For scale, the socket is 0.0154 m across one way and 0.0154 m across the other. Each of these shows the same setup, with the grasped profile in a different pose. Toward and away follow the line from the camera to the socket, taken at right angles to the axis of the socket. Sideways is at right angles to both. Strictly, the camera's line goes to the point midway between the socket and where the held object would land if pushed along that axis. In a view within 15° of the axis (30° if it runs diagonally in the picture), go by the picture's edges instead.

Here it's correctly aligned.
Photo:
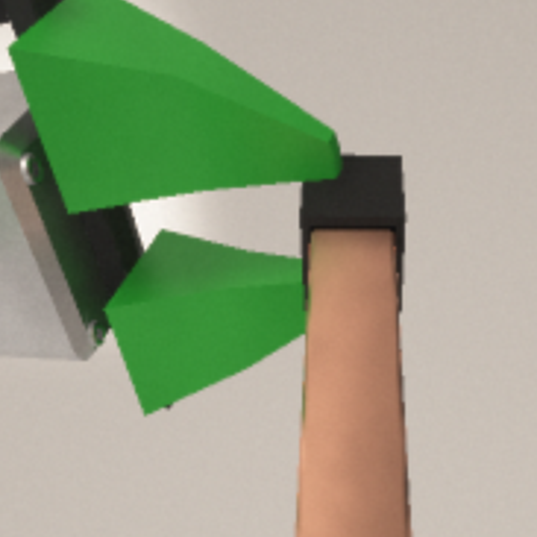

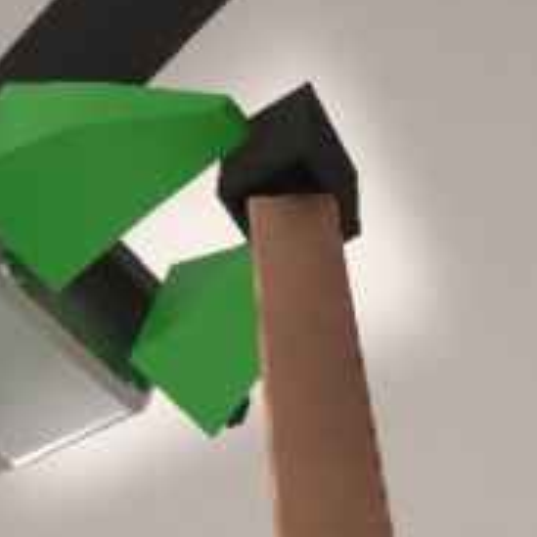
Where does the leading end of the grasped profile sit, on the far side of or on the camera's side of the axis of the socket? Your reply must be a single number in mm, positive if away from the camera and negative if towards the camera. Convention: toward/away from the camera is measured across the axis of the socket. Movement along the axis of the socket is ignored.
1.4
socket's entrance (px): [289, 215]
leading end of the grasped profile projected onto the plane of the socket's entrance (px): [294, 223]
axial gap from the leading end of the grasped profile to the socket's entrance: 4.0 mm

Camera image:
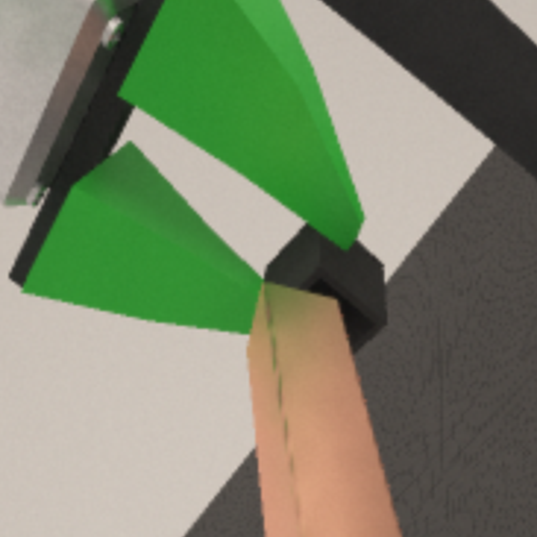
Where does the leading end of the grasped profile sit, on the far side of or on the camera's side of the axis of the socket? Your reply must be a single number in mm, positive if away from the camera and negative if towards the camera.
-6.4
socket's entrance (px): [323, 325]
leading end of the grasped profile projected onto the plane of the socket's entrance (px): [293, 295]
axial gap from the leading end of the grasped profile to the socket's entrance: 10.9 mm

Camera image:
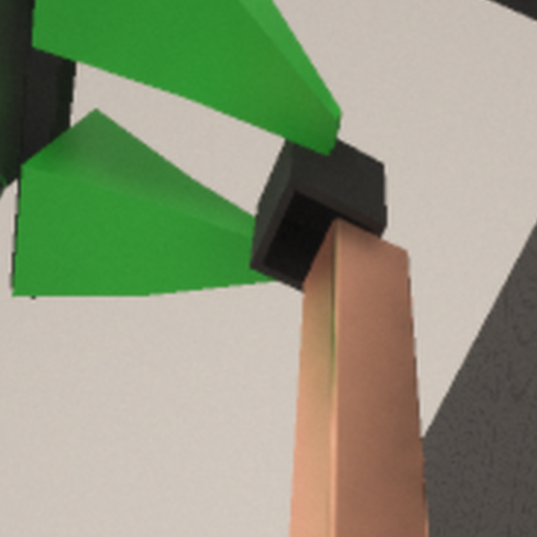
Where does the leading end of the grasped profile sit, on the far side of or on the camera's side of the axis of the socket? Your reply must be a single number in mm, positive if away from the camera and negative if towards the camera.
3.7
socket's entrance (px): [316, 247]
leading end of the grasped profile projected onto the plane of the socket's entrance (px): [355, 268]
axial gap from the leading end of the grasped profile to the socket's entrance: 0.6 mm

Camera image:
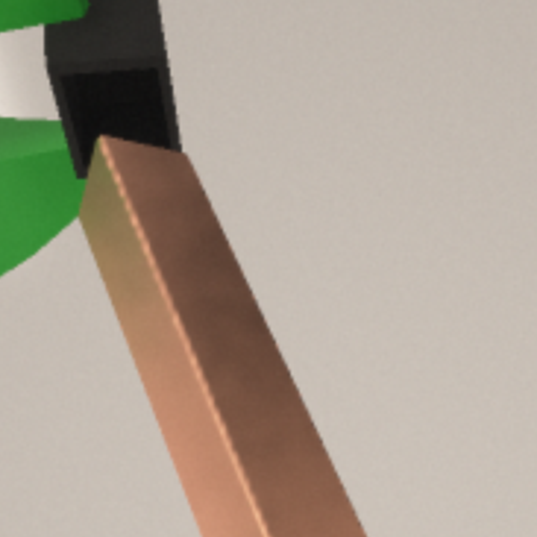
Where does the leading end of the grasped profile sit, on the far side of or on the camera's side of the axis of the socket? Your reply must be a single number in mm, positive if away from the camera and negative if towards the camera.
2.0
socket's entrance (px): [119, 120]
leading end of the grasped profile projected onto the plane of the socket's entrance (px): [128, 132]
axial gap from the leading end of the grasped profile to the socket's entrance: 15.8 mm

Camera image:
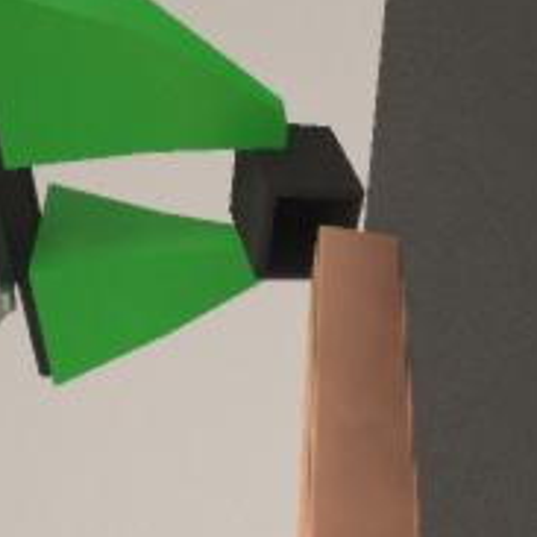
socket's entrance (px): [309, 236]
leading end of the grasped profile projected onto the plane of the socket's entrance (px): [333, 228]
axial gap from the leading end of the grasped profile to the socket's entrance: 13.2 mm

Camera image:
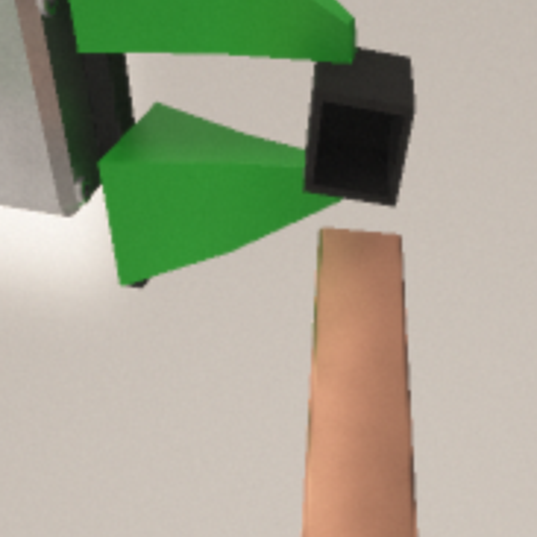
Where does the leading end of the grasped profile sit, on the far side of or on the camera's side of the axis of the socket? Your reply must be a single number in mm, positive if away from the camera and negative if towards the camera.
10.2
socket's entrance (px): [357, 151]
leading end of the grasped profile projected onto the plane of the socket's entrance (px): [356, 204]
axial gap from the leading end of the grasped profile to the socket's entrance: 23.8 mm

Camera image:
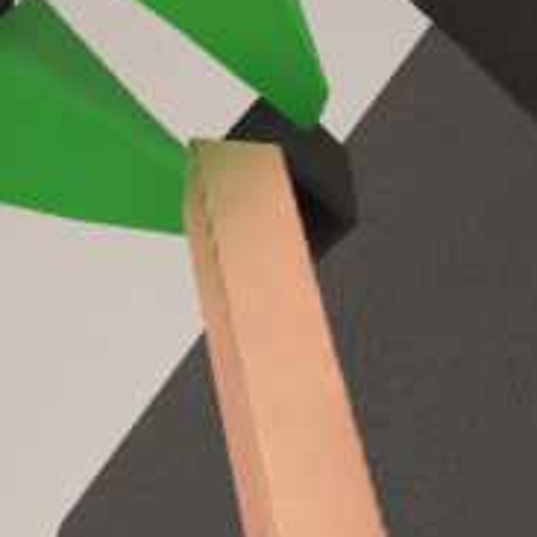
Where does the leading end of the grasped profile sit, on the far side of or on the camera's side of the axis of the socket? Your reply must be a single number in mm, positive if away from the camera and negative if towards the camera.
-8.6
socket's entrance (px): [283, 224]
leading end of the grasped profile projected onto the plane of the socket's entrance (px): [231, 176]
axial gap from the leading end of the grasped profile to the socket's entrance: 2.2 mm
